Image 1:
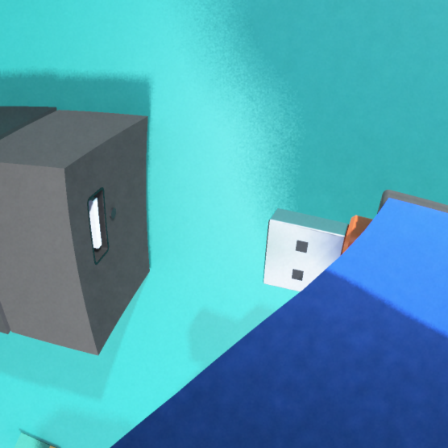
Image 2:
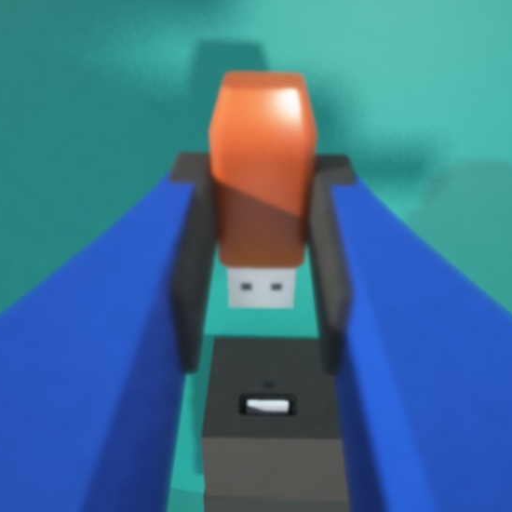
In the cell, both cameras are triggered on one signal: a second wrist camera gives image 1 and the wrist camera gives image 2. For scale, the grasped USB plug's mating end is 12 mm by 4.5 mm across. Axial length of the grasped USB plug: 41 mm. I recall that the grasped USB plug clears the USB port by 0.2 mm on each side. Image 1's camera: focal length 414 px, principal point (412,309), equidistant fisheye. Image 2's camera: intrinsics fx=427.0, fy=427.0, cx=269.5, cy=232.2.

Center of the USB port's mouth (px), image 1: (98,226)
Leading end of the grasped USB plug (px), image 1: (268,246)
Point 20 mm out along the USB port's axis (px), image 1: (197,243)
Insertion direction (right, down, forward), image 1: [-0.95, -0.17, -0.26]
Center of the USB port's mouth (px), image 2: (267,404)
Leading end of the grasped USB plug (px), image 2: (261,299)
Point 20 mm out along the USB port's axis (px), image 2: (271,343)
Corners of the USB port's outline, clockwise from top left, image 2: (241,394), (293,395), (295,414), (240,413)
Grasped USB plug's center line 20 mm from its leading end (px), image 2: (262,213)
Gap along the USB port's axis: 32.5 mm
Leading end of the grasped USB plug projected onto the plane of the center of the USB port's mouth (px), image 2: (257,407)
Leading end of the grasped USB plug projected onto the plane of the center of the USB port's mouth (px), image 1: (94,216)

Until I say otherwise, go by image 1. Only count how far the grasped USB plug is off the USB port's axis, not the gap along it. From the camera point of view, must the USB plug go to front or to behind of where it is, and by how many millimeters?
To behind, 2.0 mm

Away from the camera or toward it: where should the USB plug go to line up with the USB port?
Away from it

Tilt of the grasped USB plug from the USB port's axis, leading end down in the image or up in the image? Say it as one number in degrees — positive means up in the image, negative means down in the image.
2

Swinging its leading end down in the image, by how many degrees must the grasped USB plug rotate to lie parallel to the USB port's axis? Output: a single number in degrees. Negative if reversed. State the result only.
2

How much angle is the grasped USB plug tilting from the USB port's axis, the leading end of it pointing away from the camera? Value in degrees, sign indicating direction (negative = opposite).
5

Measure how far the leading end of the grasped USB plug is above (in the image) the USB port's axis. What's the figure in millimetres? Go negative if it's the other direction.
1.6

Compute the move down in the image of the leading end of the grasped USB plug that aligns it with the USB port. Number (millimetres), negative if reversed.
1.6

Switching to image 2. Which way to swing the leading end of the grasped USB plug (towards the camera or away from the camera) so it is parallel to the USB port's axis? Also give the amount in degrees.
5 degrees towards

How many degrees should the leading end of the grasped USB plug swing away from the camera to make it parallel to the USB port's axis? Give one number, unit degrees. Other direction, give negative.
-5

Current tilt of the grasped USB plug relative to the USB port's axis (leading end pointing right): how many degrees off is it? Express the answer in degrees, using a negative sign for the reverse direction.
1
